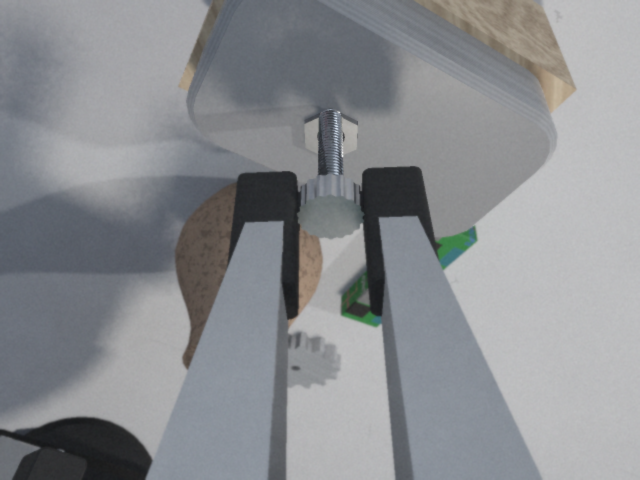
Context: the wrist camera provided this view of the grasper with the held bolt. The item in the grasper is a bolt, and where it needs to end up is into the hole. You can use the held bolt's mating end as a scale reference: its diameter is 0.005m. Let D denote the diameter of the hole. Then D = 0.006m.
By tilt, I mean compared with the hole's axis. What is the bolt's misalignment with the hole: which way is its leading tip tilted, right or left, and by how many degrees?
Left, 3 degrees
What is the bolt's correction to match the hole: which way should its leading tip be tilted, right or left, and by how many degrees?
Right, 3 degrees
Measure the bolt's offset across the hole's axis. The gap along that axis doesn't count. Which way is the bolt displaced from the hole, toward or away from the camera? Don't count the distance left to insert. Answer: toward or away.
toward
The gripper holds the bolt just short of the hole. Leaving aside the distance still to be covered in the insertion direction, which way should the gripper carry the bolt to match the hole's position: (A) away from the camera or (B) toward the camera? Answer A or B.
A
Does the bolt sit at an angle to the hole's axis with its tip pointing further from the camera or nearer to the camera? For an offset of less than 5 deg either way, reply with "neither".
neither
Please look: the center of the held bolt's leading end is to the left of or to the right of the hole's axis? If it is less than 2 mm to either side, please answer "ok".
ok
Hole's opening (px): [330, 137]
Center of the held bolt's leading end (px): [330, 117]
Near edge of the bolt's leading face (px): [331, 108]
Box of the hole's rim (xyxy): [317, 125, 344, 147]
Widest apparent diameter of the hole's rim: 28 px
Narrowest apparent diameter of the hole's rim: 22 px
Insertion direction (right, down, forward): [0.06, -0.76, 0.65]
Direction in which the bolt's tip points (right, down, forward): [0.01, -0.78, 0.63]
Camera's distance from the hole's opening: 12.2 cm
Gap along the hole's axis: 0.3 mm
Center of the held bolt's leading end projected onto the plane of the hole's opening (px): [330, 116]
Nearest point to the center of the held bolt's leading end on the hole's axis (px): [330, 137]
